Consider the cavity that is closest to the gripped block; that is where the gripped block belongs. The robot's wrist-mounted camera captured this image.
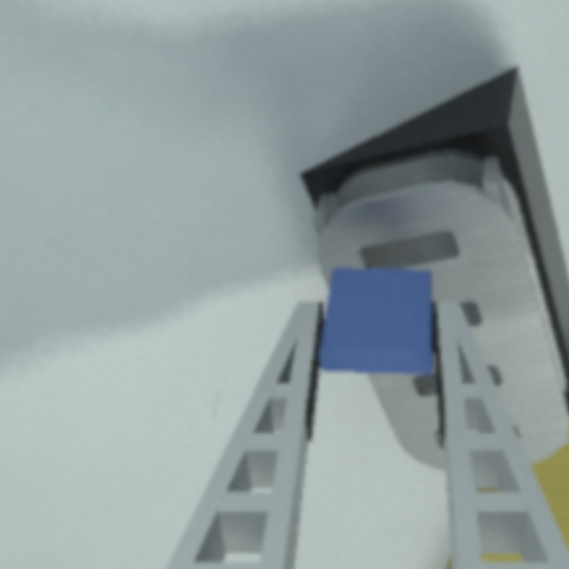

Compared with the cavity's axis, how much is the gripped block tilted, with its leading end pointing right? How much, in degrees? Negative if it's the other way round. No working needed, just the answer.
-4

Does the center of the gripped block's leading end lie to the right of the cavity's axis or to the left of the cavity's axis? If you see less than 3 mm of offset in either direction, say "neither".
left

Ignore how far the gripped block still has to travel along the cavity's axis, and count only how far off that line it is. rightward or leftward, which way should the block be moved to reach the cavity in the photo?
rightward

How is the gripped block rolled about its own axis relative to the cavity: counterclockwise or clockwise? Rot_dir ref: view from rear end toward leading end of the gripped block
clockwise
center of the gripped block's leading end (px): (382, 280)
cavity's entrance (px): (408, 252)
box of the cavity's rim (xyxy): [356, 228, 461, 274]
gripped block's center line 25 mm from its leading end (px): (376, 359)
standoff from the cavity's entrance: 10.9 mm
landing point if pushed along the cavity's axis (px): (387, 252)
